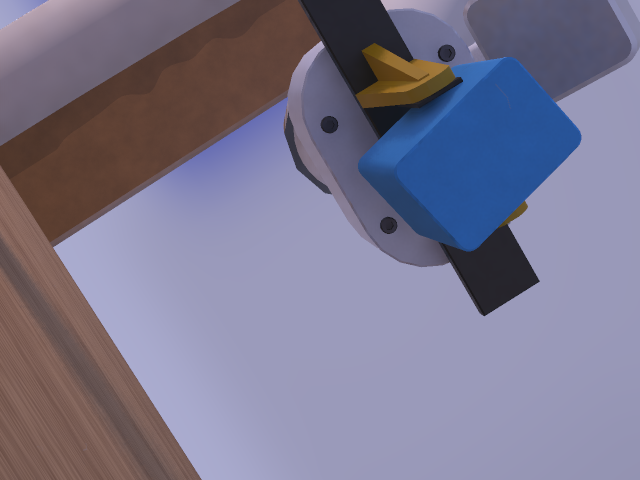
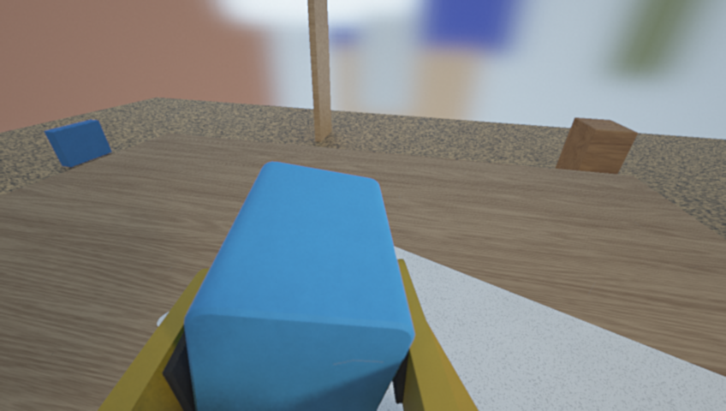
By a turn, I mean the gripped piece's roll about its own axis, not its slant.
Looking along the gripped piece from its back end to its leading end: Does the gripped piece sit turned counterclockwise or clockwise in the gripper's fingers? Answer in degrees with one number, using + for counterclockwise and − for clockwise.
-13
